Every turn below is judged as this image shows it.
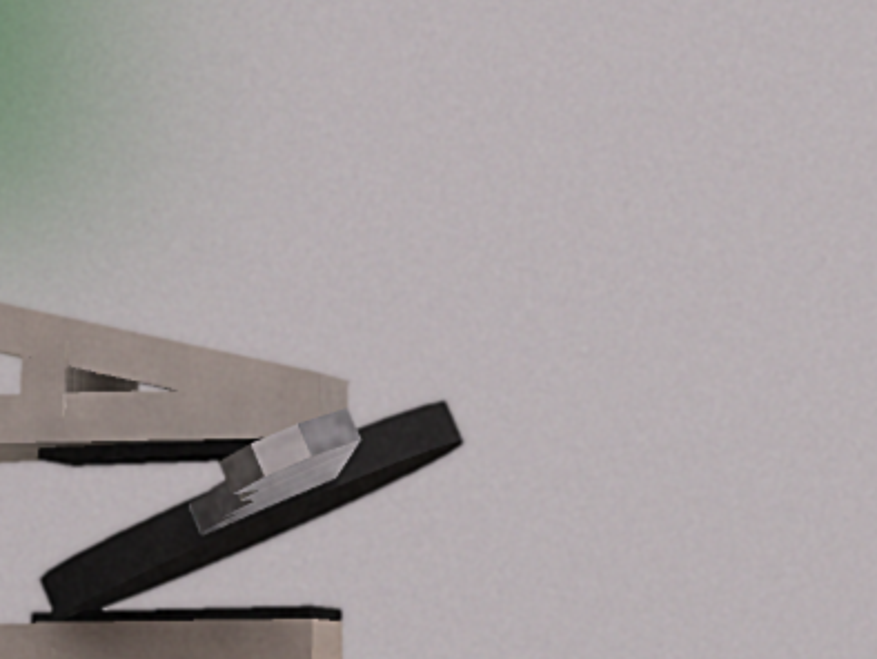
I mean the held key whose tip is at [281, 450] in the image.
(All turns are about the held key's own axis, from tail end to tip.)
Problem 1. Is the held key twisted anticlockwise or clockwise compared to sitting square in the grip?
Anticlockwise

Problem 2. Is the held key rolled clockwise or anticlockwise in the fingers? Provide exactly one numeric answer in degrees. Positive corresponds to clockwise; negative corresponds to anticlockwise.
-24
